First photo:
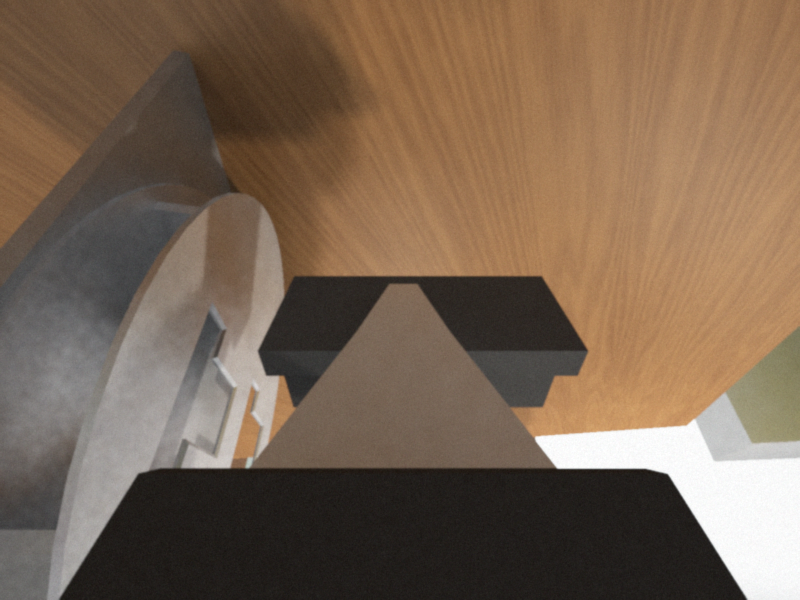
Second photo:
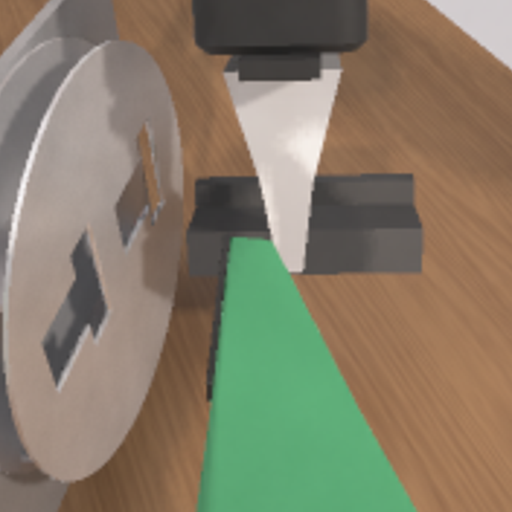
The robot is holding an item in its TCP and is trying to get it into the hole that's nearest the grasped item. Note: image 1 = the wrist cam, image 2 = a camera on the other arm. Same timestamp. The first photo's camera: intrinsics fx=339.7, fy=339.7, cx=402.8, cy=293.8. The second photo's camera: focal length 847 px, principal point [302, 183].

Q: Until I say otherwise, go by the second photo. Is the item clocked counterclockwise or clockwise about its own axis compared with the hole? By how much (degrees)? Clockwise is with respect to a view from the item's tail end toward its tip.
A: clockwise, 21 degrees

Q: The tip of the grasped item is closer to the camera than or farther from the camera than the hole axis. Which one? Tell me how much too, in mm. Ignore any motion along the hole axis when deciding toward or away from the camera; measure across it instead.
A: farther, 11 mm

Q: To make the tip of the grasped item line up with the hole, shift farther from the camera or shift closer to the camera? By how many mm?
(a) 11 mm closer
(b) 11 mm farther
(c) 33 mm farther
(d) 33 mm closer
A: a

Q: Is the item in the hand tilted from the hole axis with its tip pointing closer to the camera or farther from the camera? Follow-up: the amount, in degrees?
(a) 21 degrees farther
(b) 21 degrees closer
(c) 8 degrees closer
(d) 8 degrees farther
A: c

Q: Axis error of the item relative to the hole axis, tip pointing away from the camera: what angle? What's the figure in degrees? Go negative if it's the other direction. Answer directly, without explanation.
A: -8

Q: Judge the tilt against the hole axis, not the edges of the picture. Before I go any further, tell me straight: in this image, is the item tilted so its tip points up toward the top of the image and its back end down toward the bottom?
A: No
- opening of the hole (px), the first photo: [209, 402]
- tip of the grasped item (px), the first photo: [290, 351]
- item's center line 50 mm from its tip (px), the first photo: [447, 351]
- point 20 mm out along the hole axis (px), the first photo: [283, 406]
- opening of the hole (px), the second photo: [139, 194]
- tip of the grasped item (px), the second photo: [194, 236]
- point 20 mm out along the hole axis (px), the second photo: [193, 199]
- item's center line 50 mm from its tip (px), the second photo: [329, 234]
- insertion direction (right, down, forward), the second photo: [-0.98, -0.09, 0.16]
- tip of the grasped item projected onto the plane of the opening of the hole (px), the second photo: [146, 231]
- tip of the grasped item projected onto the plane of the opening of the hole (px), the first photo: [228, 346]
